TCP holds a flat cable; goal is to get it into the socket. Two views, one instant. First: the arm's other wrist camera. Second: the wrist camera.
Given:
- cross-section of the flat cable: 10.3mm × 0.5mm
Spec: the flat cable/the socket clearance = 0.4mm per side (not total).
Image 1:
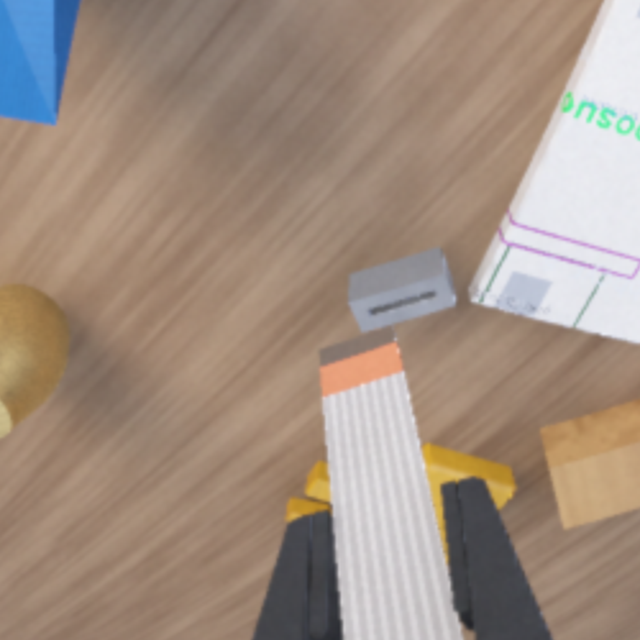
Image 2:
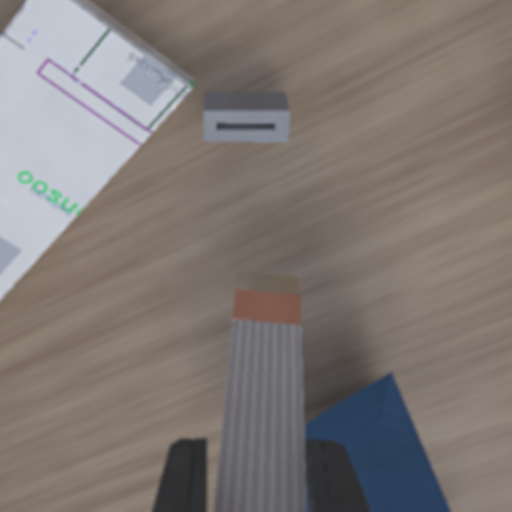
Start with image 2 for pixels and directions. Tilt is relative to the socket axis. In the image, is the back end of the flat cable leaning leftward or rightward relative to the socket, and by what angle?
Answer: Leftward, 6°

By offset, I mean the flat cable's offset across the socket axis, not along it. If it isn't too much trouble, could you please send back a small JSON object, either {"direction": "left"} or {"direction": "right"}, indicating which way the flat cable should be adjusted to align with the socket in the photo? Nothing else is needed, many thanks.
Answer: {"direction": "left"}

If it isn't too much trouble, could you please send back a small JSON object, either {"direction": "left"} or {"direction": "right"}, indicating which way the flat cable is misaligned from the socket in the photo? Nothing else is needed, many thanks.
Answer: {"direction": "right"}

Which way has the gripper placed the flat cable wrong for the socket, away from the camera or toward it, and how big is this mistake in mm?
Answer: Away from the camera, 14 mm.
